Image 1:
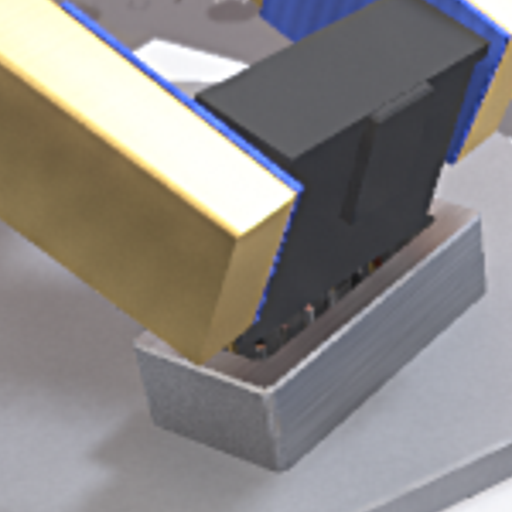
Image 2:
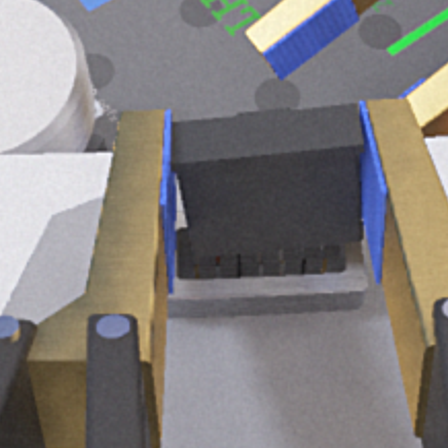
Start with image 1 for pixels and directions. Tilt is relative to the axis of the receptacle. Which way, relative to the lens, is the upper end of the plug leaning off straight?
Toward the lens
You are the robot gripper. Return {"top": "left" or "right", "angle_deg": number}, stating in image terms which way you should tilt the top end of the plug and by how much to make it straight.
{"top": "left", "angle_deg": 18}
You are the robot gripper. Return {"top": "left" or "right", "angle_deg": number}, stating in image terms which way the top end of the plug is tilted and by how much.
{"top": "right", "angle_deg": 18}
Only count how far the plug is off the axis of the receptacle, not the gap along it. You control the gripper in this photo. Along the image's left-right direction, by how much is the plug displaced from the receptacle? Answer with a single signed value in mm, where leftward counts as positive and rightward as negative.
+0.8 mm
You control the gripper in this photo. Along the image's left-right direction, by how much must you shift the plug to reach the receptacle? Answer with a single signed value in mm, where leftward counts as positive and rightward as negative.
-0.8 mm
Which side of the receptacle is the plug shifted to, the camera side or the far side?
The camera side, 3.7 mm.
